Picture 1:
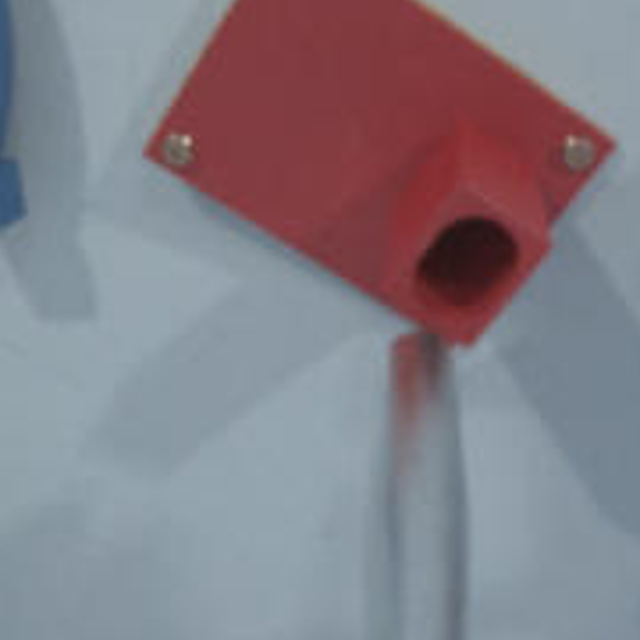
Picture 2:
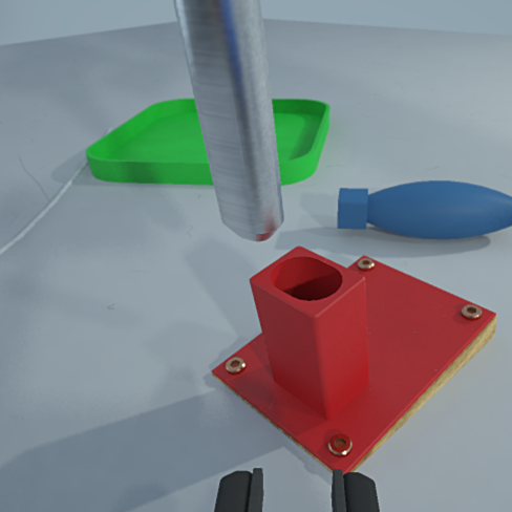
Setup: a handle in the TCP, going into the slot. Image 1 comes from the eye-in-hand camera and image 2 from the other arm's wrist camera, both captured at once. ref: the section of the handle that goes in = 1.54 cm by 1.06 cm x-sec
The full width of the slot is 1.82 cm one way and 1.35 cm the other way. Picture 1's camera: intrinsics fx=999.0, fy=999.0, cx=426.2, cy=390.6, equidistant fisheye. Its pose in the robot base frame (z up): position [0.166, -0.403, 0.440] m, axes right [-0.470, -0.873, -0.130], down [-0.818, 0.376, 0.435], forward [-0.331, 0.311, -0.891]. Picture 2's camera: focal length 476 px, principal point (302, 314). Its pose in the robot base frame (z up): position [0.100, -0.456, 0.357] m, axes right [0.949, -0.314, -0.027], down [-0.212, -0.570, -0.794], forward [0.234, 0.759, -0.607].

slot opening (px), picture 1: (465, 269)
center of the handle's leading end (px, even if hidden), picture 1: (412, 366)
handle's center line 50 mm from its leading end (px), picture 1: (415, 567)
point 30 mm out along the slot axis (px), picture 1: (468, 365)
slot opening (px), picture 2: (305, 277)
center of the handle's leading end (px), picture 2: (254, 232)
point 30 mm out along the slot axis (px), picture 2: (287, 153)
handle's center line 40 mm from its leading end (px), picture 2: (224, 47)
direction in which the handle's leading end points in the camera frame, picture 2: [0.07, 0.70, 0.71]
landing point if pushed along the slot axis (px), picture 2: (260, 257)
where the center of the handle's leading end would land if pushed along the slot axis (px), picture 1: (414, 344)
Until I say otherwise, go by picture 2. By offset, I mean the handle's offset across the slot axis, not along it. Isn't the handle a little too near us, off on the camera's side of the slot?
No
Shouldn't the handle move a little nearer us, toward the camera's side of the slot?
Yes
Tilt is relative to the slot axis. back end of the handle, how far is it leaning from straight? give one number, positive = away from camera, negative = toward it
-3°
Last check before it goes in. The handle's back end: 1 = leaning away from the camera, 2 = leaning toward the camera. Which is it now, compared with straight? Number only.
2
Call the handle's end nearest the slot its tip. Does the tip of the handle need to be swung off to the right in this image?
Yes.
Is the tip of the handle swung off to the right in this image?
No.
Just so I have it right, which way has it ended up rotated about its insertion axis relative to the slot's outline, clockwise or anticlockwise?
Anticlockwise
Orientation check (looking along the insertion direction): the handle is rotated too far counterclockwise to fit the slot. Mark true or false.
True
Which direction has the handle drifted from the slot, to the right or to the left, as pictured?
It has drifted to the left.
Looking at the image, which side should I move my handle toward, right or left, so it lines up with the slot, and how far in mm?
Right, 9.8 mm
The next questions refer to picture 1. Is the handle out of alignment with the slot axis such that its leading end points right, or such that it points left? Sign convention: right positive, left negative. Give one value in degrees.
-2
